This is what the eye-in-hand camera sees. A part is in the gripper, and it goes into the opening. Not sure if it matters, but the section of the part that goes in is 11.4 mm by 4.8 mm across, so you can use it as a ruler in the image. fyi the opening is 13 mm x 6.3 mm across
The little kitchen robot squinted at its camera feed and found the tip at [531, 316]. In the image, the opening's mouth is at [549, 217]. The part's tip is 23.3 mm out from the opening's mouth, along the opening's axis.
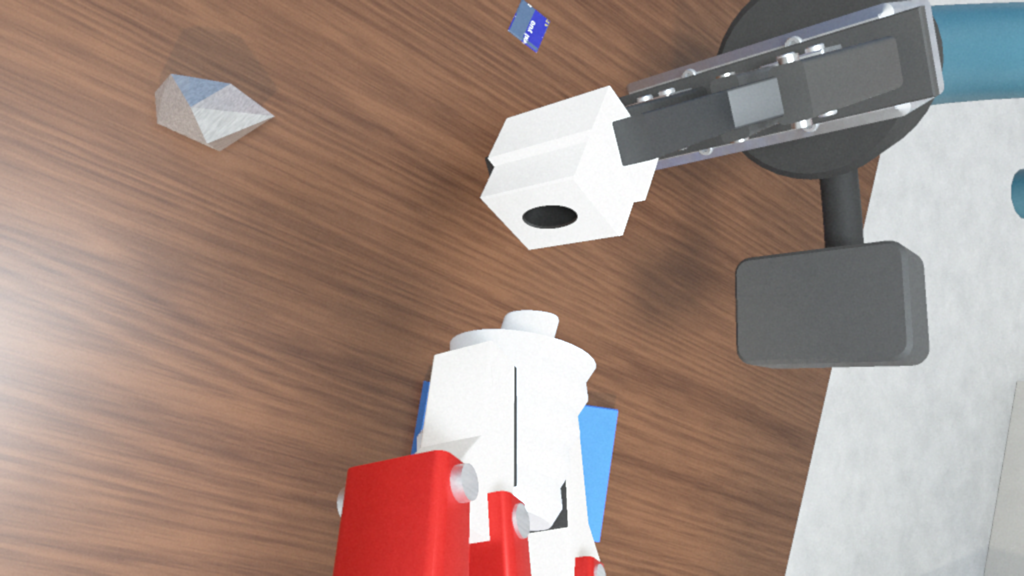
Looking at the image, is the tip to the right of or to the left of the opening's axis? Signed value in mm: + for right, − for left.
4

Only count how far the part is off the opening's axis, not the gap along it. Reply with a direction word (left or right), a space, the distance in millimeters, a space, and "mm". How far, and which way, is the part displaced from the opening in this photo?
right 4 mm

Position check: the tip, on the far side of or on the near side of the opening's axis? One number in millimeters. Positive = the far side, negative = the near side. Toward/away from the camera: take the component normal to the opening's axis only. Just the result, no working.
-1

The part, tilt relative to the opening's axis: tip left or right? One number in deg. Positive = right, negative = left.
-4

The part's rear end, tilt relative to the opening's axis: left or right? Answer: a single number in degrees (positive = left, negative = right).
-4

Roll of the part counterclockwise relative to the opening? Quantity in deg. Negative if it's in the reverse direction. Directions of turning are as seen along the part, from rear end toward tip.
-12

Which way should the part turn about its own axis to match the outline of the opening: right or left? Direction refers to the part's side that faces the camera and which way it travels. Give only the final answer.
left
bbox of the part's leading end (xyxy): [506, 310, 557, 322]
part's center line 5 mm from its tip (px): [524, 340]
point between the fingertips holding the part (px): [513, 398]
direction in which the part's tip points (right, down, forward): [0.26, -0.84, 0.48]
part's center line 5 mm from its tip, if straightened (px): [523, 339]
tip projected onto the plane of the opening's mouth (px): [568, 220]
